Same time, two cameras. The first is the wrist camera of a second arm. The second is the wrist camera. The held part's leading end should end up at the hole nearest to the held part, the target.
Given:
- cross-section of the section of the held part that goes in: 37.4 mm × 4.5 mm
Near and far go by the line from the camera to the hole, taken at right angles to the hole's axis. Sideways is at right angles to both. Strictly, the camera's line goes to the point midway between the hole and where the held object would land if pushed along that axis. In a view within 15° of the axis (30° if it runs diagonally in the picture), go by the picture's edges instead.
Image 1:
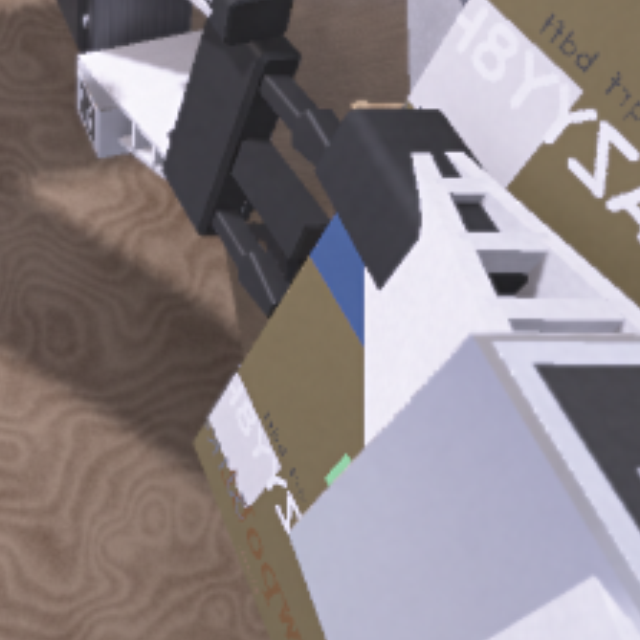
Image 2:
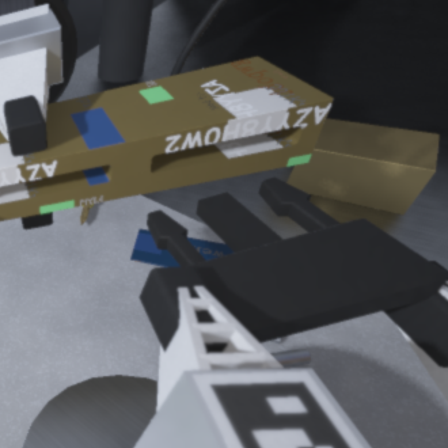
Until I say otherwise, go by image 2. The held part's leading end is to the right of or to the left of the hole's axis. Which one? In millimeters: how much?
10 mm left

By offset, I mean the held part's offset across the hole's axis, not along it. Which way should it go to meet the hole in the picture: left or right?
Right
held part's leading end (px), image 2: (210, 201)
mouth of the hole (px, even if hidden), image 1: (298, 360)
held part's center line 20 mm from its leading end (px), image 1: (249, 156)
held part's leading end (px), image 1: (313, 244)
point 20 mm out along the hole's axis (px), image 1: (238, 245)
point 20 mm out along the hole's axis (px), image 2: (266, 190)
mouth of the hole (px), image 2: (224, 150)
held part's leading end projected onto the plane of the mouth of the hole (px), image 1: (361, 325)
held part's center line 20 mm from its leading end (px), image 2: (263, 251)
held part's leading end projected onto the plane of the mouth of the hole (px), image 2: (187, 174)

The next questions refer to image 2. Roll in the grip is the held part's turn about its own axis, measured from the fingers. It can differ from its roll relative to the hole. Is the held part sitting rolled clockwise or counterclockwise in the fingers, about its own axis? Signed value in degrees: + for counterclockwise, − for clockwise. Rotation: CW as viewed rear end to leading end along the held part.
13

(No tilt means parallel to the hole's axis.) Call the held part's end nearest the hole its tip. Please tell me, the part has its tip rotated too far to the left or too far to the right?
Too far to the left.

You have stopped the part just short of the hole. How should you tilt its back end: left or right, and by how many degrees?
Left, 5°
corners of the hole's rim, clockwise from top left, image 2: (151, 155), (304, 124), (297, 144), (150, 173)

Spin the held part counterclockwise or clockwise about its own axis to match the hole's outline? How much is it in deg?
1° clockwise

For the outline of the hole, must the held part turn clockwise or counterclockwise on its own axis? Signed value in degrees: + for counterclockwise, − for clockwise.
-1
